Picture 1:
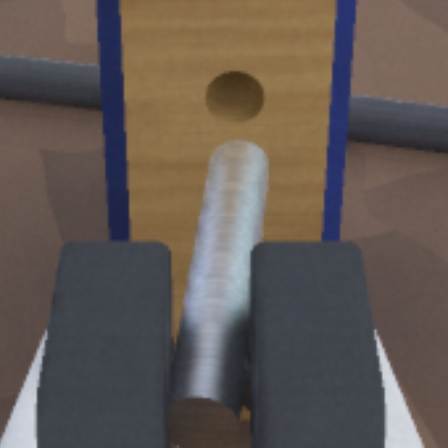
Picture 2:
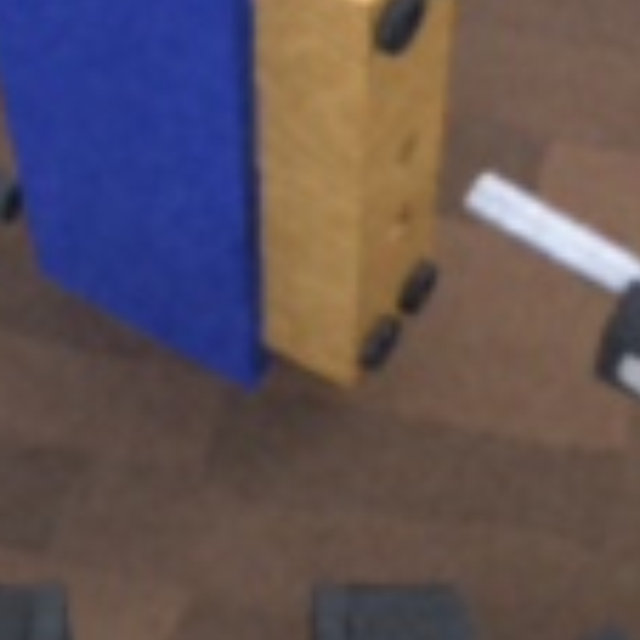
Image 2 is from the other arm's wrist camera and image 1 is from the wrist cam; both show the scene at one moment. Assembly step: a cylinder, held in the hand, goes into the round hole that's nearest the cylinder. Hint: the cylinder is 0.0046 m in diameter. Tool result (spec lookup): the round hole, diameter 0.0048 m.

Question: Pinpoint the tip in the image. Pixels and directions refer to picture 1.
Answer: x=239, y=165
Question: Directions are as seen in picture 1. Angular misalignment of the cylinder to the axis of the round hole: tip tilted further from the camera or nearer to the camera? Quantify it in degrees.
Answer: 0°
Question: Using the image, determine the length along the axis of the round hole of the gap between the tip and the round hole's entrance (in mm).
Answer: 8.0
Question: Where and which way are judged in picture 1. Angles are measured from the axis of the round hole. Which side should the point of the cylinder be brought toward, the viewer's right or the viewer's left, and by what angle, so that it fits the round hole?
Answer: The viewer's left, 6°
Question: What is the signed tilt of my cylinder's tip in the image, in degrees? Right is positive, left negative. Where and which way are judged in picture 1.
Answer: 6°
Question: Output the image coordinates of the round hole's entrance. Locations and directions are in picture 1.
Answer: x=234, y=97
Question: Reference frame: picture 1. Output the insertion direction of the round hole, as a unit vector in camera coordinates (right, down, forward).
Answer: [0.00, -0.58, 0.82]
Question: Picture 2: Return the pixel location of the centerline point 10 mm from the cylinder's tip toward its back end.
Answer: x=563, y=242
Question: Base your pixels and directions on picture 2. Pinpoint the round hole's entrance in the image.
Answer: x=406, y=152
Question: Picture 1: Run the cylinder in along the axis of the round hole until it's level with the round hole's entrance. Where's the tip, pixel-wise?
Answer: x=237, y=113
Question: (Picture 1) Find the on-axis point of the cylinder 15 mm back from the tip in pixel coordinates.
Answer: x=221, y=285
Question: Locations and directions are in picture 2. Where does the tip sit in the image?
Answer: x=478, y=192
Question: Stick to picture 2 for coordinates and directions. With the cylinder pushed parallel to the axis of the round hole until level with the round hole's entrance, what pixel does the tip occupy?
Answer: x=407, y=159
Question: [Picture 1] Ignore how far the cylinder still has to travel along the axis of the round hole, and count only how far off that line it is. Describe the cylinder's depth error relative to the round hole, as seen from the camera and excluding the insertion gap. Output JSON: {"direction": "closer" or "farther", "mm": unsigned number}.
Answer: {"direction": "farther", "mm": 1.5}
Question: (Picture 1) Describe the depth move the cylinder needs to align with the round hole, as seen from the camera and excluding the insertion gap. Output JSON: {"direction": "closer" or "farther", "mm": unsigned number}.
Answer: {"direction": "closer", "mm": 1.5}
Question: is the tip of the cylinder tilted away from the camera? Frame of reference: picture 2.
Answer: yes
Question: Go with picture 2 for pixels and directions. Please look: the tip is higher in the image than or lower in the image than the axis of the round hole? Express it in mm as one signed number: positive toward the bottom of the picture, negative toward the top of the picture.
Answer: 0.6
